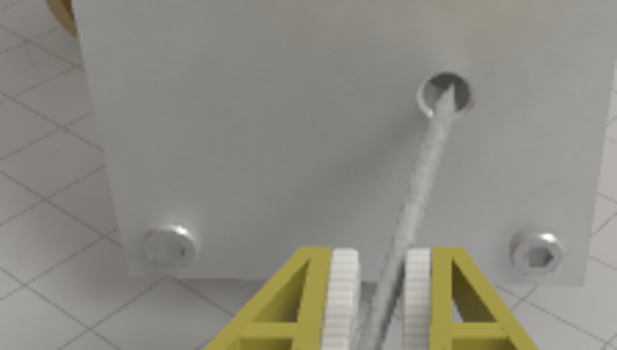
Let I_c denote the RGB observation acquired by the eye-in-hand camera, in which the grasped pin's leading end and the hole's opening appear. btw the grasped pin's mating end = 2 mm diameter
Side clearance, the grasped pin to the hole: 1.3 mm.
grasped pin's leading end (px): (452, 84)
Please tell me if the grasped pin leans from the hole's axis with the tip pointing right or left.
right
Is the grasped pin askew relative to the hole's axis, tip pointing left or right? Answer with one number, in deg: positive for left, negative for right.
-13
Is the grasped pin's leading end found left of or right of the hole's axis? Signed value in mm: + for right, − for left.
+0.5
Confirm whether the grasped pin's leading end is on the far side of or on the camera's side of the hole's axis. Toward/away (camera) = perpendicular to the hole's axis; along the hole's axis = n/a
camera's side
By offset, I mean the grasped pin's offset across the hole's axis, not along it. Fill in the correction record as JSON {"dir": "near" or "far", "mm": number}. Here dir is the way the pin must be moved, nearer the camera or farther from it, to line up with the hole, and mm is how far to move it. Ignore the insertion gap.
{"dir": "far", "mm": 1.5}
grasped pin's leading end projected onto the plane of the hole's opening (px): (452, 83)
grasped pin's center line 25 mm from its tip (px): (382, 307)
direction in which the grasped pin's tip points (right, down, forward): [0.23, -0.80, 0.55]
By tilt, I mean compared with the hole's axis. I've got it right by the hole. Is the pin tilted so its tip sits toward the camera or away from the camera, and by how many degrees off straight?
Tip toward the camera, 15°
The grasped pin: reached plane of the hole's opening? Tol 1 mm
yes
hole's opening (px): (446, 97)
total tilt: 20 degrees
